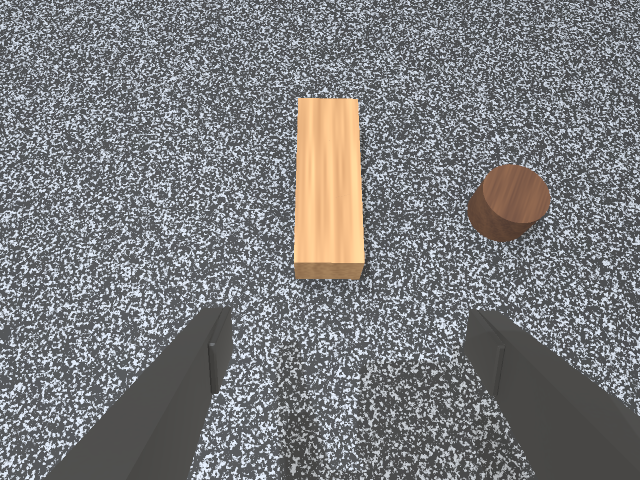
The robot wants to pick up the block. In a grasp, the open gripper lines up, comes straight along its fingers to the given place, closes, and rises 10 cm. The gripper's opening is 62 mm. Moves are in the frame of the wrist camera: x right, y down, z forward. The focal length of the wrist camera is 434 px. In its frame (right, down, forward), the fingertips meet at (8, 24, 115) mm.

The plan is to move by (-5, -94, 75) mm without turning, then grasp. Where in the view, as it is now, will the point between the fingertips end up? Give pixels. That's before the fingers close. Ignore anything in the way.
(327, 79)

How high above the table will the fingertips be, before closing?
36 mm

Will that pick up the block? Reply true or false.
false

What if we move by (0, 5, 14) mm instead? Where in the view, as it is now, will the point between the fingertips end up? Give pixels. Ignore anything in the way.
(346, 336)

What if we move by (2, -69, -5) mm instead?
(360, 60)
